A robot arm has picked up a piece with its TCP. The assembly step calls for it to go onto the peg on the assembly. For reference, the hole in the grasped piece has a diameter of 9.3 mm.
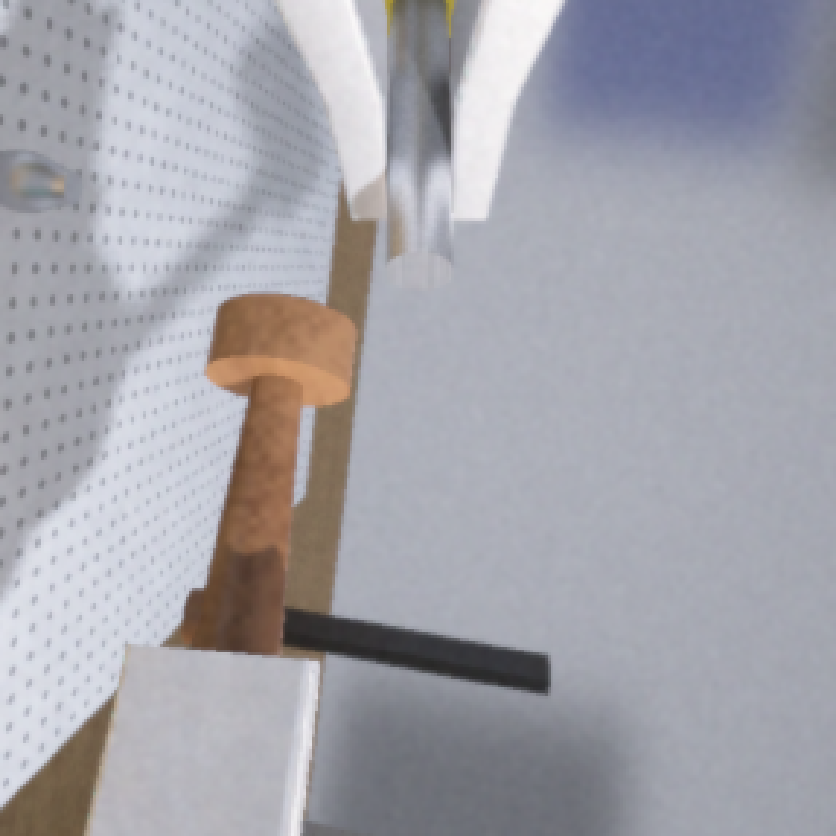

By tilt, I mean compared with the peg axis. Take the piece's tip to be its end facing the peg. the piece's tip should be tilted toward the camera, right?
no

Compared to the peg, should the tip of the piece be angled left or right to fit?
Left.

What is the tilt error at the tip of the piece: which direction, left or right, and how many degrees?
Right, 4°

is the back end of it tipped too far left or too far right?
left

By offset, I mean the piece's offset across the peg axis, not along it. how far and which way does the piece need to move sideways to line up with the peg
16.4 mm right

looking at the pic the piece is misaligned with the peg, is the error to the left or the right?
to the left

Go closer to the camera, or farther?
Closer.

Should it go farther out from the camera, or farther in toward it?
Farther in toward the camera, 5.3 mm.
